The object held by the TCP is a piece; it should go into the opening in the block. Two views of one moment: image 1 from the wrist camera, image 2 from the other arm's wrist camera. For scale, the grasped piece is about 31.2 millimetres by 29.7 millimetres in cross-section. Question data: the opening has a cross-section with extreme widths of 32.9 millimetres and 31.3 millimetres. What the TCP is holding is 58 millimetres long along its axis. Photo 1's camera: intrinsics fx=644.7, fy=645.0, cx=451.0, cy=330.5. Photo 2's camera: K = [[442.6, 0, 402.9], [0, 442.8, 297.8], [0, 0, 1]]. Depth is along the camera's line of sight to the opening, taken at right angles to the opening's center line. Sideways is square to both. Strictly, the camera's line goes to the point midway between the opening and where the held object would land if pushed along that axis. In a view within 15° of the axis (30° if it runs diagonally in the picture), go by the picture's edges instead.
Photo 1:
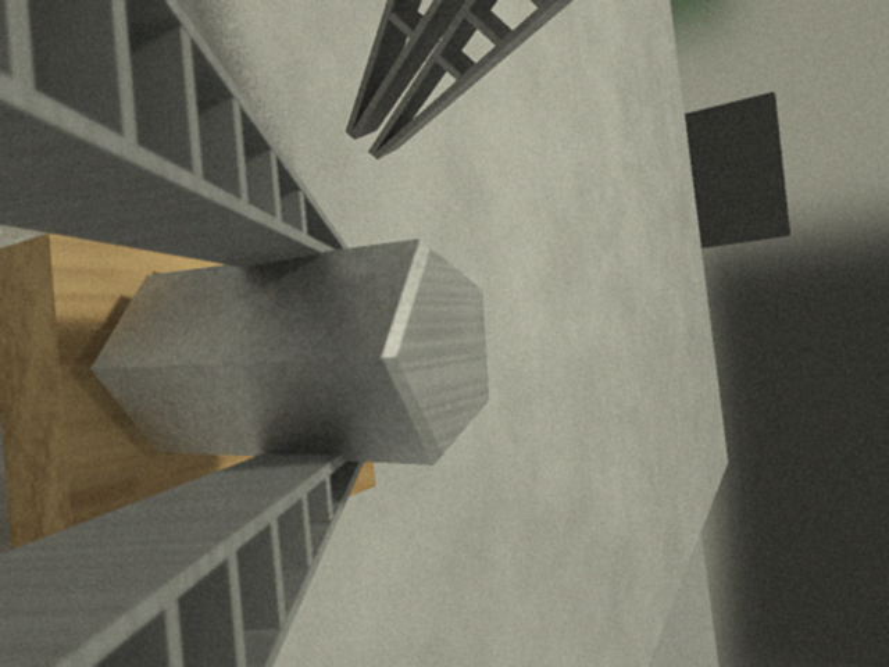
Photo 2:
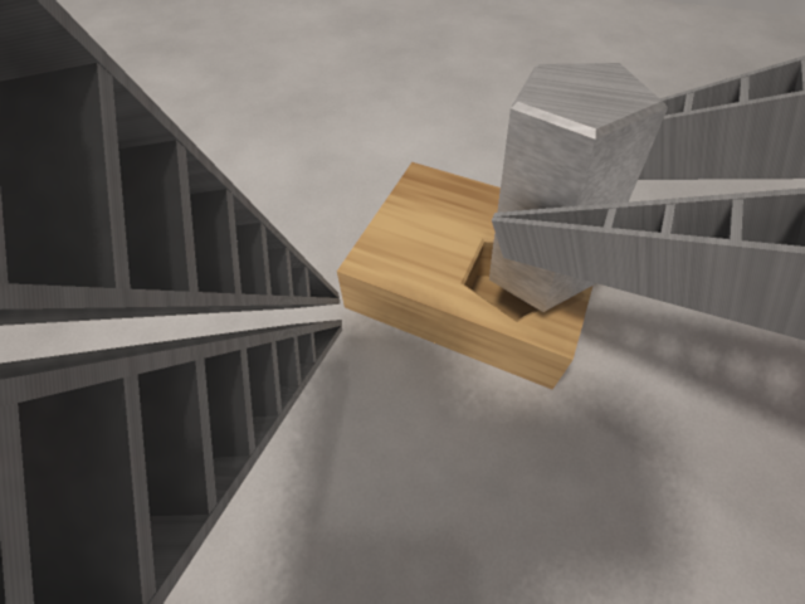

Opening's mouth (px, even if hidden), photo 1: [187, 360]
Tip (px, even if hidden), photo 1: [171, 361]
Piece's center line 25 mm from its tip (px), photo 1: [274, 357]
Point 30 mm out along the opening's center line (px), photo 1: [296, 350]
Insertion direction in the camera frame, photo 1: [-0.84, 0.08, 0.53]
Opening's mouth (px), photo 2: [515, 274]
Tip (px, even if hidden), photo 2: [538, 272]
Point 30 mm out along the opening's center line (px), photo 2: [537, 206]
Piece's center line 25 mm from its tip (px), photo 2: [554, 211]
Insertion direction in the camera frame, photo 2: [0.01, 0.57, 0.82]
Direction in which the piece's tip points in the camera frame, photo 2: [0.07, 0.62, 0.78]
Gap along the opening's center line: 4.6 mm
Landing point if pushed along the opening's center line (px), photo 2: [535, 281]
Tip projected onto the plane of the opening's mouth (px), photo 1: [156, 362]
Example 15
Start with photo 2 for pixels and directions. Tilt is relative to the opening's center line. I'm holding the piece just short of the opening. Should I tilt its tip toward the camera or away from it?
Away from the camera.
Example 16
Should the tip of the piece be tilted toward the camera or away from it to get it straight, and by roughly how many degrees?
Away from the camera, 2°
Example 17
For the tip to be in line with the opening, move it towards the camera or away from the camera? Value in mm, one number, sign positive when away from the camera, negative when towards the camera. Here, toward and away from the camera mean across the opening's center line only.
0.1
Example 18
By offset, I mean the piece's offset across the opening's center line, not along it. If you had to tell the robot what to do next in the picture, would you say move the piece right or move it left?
I'd say move it left.
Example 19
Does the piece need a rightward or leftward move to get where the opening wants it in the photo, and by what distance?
Leftward, 6.7 mm
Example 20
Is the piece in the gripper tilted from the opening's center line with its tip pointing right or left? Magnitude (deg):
5° right
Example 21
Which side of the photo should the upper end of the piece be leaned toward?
The right.
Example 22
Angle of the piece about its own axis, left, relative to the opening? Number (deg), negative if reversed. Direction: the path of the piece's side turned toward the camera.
0
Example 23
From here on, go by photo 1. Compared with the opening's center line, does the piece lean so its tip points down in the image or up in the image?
Up
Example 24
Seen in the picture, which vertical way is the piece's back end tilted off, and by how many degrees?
Down, 2°
